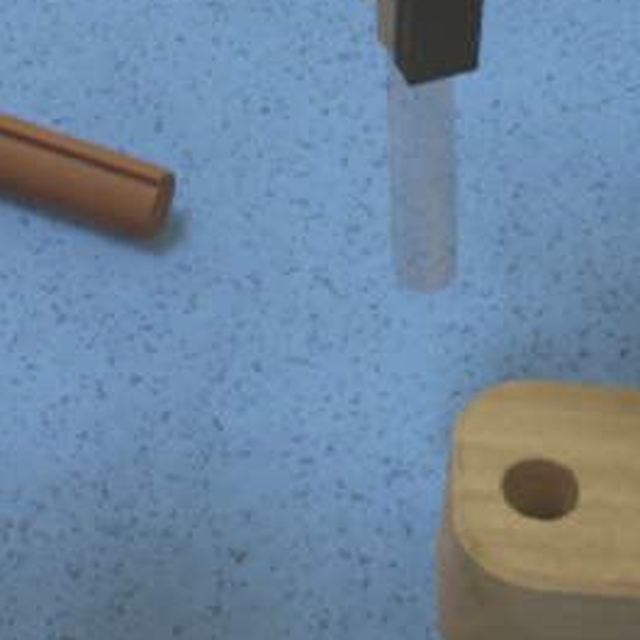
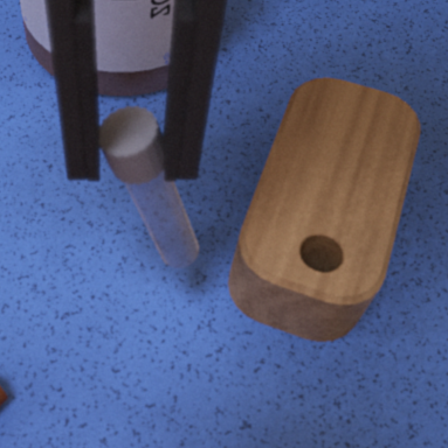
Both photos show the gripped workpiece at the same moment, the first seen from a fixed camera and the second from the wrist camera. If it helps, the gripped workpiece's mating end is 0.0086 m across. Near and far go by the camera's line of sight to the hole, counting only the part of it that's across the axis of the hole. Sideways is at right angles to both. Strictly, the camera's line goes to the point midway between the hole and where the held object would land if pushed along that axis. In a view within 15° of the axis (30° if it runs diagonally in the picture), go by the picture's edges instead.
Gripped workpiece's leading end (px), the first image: (425, 277)
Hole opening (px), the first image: (541, 487)
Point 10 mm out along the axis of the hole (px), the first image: (550, 437)
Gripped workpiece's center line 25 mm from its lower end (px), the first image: (421, 113)
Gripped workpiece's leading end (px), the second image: (180, 252)
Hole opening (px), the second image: (321, 252)
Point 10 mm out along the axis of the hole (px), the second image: (332, 230)
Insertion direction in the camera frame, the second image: [0.01, 0.53, 0.85]
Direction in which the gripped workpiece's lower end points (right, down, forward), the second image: [0.28, 0.49, 0.82]
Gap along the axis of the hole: 6 mm
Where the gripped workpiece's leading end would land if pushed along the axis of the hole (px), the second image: (178, 265)
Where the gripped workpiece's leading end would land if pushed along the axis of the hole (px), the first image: (421, 306)

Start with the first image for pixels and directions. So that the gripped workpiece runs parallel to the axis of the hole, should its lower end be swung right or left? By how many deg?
Left, 8°

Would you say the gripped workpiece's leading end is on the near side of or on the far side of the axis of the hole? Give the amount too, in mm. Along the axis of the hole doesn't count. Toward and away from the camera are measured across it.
Far side, 27 mm

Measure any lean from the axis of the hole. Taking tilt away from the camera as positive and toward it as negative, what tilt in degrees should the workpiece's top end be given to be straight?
-13°

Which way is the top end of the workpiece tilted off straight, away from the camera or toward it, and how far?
Away from the camera, 13 degrees

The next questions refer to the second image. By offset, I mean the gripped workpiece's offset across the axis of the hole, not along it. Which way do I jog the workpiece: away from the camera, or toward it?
away
